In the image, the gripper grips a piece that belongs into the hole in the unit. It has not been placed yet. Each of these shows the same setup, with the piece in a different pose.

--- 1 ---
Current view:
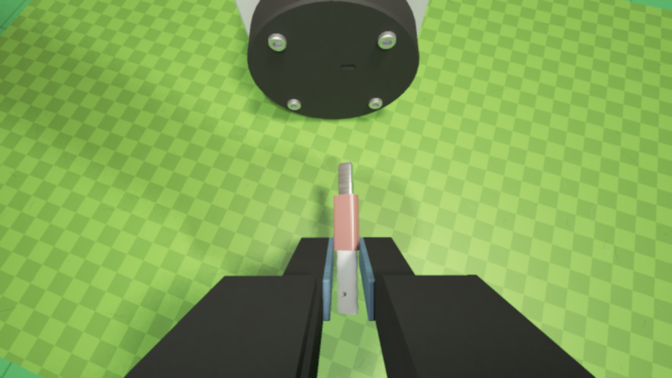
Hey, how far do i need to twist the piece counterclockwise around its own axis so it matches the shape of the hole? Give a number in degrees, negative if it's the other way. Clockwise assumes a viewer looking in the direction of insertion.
-30
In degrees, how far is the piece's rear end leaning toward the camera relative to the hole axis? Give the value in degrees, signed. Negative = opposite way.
-10
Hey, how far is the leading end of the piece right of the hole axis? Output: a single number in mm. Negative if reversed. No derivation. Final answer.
-1.6
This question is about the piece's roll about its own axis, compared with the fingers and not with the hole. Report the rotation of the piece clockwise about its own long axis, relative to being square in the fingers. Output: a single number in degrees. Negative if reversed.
-30
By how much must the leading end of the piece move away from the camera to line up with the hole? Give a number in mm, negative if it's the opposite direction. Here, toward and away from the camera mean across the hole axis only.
0.9
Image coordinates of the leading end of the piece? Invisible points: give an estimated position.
(345, 162)

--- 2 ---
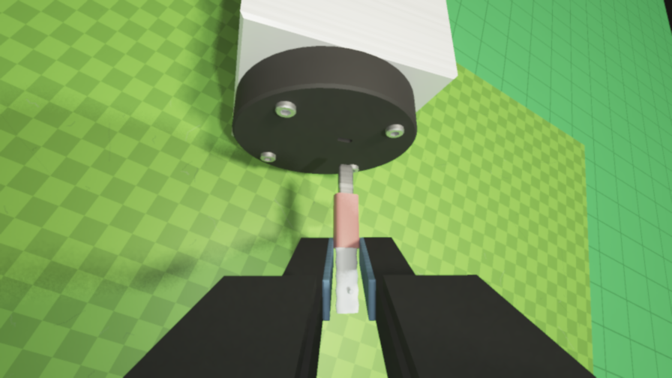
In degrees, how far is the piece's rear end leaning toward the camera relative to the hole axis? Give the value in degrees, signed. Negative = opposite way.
0
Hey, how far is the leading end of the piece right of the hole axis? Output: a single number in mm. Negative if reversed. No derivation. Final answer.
0.1
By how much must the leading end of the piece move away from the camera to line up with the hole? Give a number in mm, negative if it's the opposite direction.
0.0
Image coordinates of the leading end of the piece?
(345, 165)
